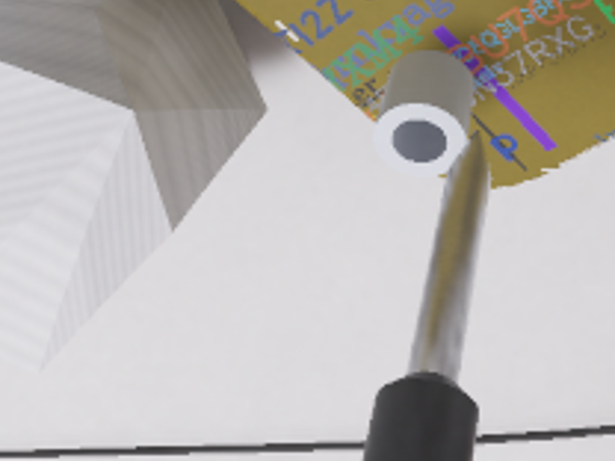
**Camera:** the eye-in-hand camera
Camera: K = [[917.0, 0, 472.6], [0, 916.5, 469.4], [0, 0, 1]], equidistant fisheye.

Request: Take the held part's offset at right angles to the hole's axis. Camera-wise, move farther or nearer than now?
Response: Farther

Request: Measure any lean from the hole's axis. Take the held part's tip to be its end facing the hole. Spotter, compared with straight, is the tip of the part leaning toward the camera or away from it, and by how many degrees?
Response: Toward the camera, 6°

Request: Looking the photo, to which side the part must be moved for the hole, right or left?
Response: Left

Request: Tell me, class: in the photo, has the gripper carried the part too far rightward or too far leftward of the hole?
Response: It has carried it too far rightward.

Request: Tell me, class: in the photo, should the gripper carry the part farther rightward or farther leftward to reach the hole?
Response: It should carry it farther leftward.

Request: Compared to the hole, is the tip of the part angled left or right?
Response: Right.

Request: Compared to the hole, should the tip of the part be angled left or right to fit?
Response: Left.
